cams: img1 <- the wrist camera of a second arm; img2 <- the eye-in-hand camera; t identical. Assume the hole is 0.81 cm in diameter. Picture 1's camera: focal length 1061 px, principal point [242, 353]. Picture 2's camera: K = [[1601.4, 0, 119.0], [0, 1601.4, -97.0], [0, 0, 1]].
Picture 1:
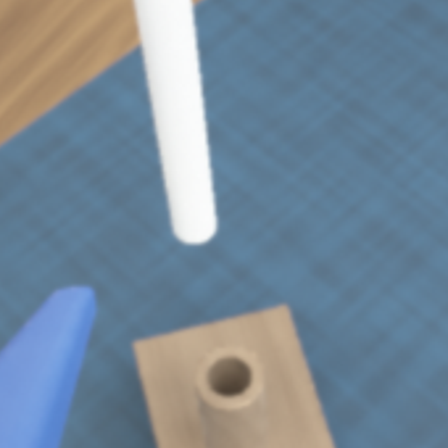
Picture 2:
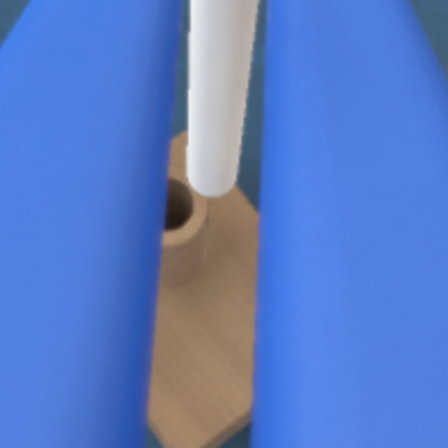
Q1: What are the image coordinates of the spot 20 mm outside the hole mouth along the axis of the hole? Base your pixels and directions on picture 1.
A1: [222, 319]
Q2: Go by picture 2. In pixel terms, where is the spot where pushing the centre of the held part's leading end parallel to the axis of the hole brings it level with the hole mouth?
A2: [208, 240]
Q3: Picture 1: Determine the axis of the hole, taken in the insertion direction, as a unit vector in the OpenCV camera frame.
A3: [0.04, 0.48, 0.88]
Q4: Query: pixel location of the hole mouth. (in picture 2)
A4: [166, 204]
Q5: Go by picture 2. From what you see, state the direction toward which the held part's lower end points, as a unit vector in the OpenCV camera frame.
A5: [0.03, 0.43, 0.90]
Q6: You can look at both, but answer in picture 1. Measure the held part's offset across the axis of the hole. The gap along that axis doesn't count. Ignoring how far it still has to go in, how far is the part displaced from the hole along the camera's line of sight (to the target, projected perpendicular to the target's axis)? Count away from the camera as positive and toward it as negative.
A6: +7.7 mm
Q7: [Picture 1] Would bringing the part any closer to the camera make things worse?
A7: No
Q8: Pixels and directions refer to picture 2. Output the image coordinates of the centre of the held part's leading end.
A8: [212, 172]
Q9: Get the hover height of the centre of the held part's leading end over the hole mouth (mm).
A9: 35.6
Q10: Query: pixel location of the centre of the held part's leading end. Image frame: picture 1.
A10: [194, 225]
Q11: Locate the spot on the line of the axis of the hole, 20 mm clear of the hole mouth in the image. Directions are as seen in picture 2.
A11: [165, 165]
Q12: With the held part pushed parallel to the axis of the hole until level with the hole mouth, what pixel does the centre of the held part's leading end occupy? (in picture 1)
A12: [210, 340]
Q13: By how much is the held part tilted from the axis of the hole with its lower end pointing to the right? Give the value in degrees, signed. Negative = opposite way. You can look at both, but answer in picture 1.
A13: 0
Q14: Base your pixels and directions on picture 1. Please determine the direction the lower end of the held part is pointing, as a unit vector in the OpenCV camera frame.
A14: [0.04, 0.48, 0.88]
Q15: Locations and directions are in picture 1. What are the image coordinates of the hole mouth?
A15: [229, 376]
